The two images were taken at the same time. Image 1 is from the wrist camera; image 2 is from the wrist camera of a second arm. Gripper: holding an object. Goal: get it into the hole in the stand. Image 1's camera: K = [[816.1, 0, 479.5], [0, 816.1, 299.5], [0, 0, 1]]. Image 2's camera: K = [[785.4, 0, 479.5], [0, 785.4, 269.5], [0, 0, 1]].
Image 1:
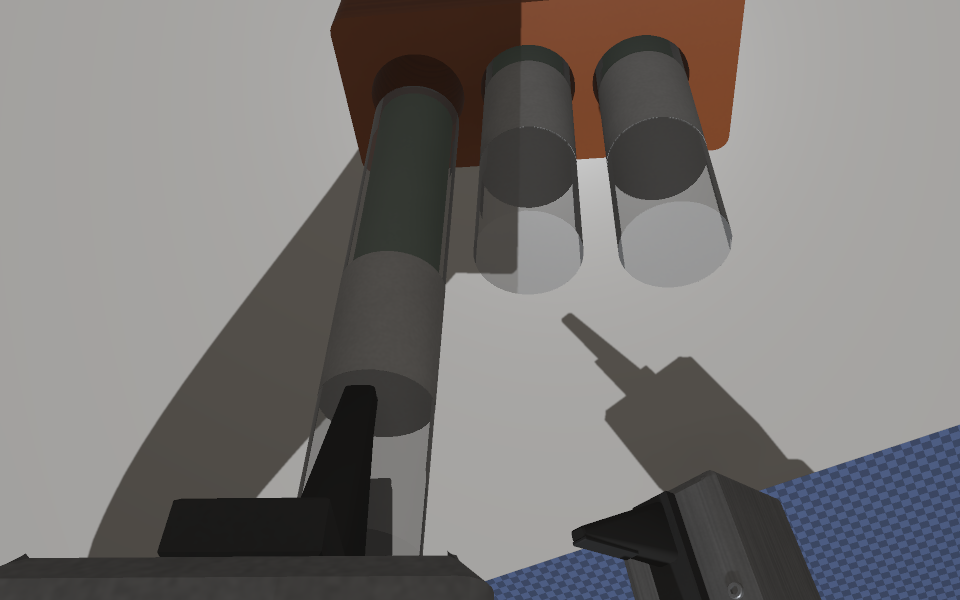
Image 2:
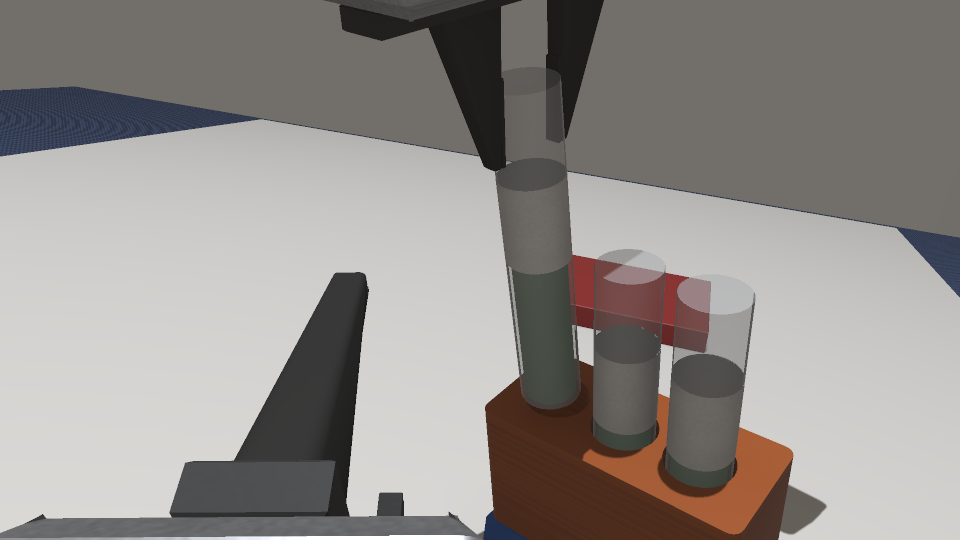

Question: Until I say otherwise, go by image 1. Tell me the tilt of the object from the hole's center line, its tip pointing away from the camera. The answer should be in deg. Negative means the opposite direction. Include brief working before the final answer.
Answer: Tip at (417, 119)
50 mm back along its center line: (396, 264)
If it were straight, that would be at (393, 250)
The difference has a component of 13.5 px further from the camera
At about 3.67 px/mm, that's 13.5 / 3.67 = 3.7 mm
Its rear end leans asin(3.7 / 50) = 4° that way, so its tip points nearer to the camera
So: -4

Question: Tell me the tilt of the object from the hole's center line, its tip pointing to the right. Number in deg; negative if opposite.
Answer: -1

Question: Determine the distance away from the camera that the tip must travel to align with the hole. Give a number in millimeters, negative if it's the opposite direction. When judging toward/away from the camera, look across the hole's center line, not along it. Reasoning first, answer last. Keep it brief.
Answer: Image 1: tip at (417, 119), hole at (418, 97)
Image 2: tip at (551, 390), hole at (557, 396)
Let g be the gap along the axis, d the offset away from image 1's camera, and s the offset to the right in image 1
s ≈ 0.8 mm
In image 1 it looks 5.3 mm out along the axis: 0.51 g + 0.86 d = 5.3
In image 2 it looks 1.9 mm out along the axis: 0.77 g - 0.37 d - 0.52 s = 1.9
Solving: g = 4.6 mm, d = 3.4 mm
So: -3.4

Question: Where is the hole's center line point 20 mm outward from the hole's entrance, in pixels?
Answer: (409, 141)

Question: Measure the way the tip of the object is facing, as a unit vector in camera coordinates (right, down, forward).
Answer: [0.03, -0.74, 0.67]

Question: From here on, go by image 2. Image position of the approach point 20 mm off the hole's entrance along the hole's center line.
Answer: (556, 350)

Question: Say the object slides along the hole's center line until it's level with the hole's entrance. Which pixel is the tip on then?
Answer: (551, 400)

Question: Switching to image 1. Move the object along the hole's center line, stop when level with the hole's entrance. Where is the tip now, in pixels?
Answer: (419, 109)

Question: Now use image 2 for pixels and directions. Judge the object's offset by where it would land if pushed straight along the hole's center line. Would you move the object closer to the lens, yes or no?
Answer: No

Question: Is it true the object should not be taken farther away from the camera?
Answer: No
